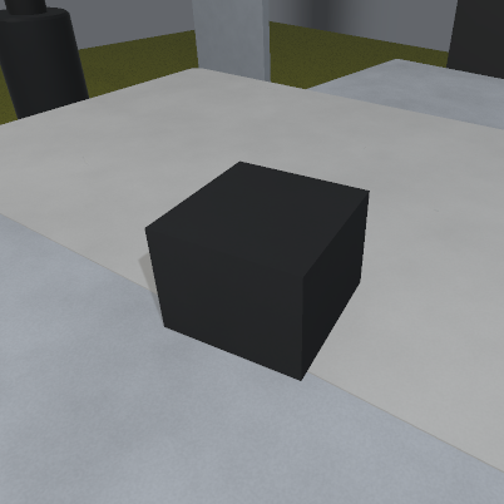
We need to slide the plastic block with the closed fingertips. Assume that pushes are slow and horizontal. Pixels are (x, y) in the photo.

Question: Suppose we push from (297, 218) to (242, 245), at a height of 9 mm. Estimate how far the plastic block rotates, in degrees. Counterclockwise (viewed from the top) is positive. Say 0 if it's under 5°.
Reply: 23
